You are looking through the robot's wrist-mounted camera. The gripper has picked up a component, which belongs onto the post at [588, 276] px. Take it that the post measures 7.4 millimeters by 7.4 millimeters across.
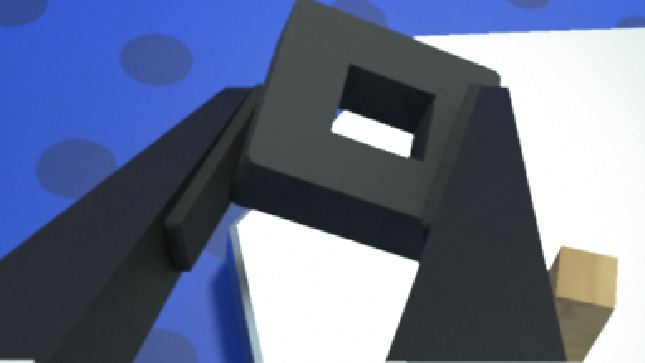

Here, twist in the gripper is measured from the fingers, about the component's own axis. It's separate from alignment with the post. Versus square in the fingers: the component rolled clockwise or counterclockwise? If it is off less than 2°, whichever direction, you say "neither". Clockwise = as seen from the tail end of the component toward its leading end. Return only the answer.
neither
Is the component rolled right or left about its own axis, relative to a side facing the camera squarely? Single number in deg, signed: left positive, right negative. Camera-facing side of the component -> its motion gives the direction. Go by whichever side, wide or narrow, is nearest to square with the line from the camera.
-12
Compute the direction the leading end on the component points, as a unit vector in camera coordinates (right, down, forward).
[-0.48, 0.60, 0.64]
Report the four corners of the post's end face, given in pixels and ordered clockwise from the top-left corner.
(561, 244), (619, 257), (616, 308), (556, 295)
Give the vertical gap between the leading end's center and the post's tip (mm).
13.7 mm
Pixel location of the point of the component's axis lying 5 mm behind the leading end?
(378, 125)
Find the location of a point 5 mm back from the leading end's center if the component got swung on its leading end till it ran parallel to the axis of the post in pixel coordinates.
(370, 124)
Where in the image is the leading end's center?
(363, 153)
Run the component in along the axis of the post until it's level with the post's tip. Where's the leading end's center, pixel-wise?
(344, 224)
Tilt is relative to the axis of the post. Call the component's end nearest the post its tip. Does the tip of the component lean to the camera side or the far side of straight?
It leans to the camera side, by 5°.
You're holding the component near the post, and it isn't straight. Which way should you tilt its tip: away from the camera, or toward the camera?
away
